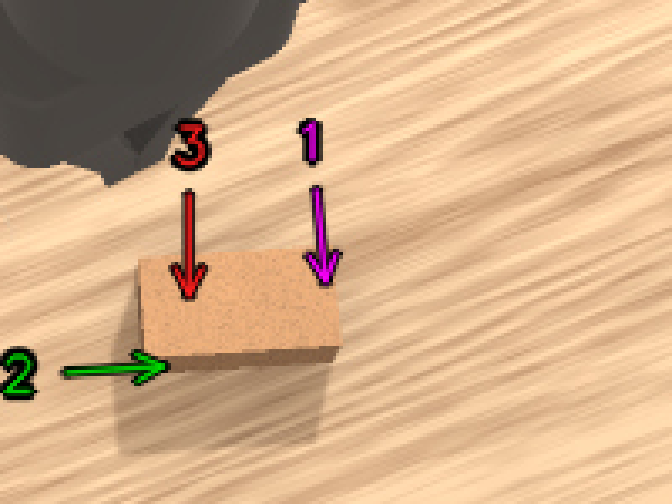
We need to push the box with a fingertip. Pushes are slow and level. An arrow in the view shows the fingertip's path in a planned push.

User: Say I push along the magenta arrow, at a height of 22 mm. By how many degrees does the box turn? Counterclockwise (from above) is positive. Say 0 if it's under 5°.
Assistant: -32
